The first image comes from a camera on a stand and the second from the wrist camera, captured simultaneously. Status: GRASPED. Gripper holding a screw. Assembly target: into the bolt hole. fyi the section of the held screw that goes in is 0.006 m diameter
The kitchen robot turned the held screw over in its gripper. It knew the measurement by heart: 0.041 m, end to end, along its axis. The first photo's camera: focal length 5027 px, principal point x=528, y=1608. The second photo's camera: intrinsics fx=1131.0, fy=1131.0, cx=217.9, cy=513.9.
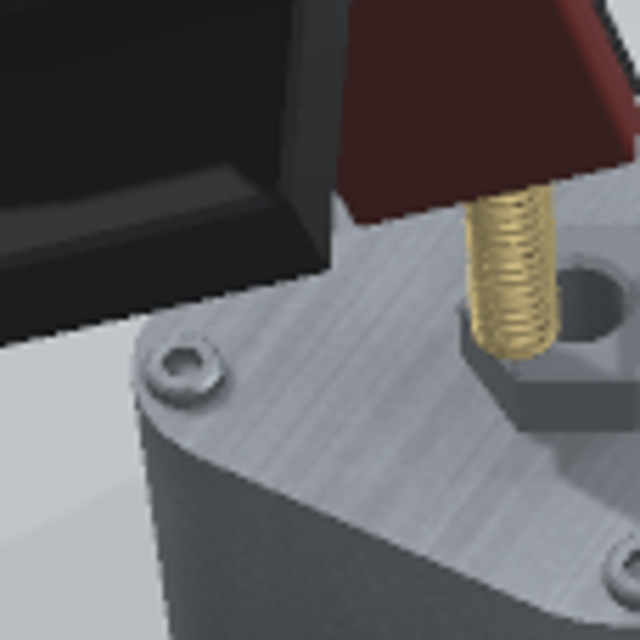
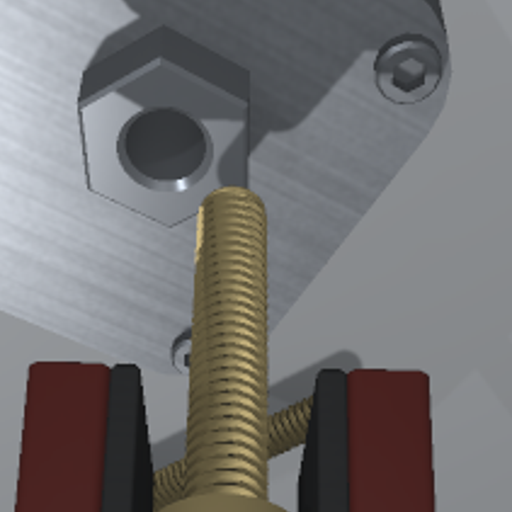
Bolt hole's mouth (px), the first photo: x=576, y=298
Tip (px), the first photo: x=515, y=330
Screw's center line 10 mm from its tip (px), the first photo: x=510, y=224
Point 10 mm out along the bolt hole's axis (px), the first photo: x=573, y=193
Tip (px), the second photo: x=232, y=213
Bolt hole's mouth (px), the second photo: x=165, y=150
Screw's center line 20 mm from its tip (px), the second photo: x=228, y=375
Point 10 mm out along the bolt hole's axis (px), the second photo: x=158, y=222
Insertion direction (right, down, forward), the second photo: [0.02, -0.77, 0.63]
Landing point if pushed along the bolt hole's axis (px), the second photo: x=233, y=191
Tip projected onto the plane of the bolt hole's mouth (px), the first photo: x=517, y=363
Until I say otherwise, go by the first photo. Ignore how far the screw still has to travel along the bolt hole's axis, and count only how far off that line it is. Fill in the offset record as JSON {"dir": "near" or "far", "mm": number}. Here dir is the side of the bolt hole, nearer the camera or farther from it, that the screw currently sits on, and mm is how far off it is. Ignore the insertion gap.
{"dir": "near", "mm": 5.6}
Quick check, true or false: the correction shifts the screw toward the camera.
False
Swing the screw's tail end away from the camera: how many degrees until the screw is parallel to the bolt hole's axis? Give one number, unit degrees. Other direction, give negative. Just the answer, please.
0
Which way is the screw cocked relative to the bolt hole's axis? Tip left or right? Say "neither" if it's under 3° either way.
neither
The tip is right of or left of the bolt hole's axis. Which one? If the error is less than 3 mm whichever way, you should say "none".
Left
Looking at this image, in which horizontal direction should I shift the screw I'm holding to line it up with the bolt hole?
To the right.
